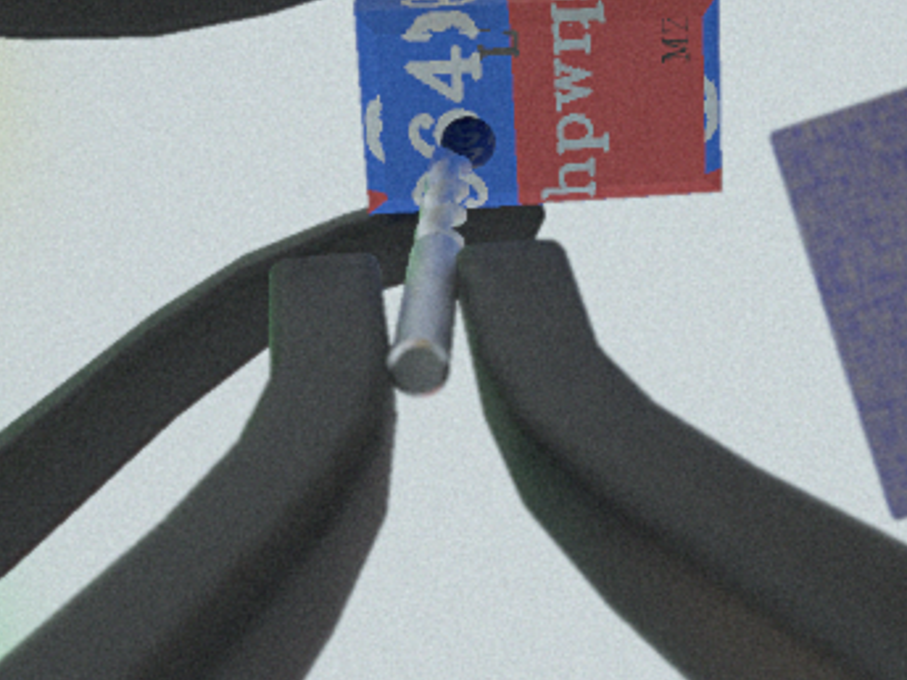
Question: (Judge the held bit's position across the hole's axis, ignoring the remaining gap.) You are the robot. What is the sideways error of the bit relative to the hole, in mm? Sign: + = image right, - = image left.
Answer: -1.6 mm

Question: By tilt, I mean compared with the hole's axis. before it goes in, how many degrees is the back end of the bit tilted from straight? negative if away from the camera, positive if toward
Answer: +5°

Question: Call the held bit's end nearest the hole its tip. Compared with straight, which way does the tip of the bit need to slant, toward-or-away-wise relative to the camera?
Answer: Toward the camera

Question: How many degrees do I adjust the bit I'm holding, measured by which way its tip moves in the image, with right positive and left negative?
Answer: -3°
